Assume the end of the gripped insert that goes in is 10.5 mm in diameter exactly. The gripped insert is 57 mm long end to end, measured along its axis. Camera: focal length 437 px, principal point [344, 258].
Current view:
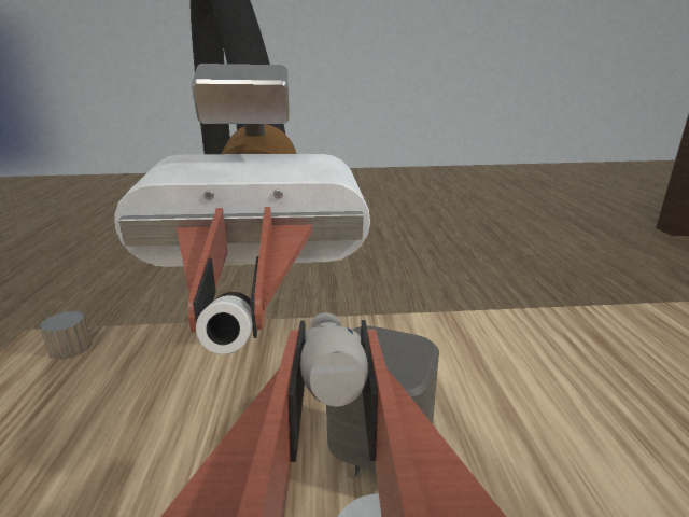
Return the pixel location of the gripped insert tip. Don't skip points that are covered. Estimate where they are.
[325, 327]
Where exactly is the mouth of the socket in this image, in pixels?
[223, 328]
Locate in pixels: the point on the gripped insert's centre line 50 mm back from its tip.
[335, 369]
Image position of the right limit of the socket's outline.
[240, 328]
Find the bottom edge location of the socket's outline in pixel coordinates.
[223, 345]
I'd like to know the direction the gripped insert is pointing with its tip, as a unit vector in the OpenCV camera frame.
[-0.09, -0.02, 1.00]
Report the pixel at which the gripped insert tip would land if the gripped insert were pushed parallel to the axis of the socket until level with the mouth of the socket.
[324, 323]
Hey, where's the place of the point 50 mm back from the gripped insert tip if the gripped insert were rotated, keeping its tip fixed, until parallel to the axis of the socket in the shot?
[341, 381]
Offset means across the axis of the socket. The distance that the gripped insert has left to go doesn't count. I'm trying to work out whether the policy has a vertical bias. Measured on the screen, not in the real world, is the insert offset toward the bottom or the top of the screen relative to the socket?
Top
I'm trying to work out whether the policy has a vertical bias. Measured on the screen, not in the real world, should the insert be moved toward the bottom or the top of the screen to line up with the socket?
Bottom
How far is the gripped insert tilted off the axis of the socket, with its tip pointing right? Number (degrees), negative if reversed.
2
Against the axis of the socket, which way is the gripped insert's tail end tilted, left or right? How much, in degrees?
Left, 2 degrees
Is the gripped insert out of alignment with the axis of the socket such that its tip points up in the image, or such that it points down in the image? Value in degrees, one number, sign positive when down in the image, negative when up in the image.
3
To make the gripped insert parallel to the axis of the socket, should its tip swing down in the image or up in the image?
Up
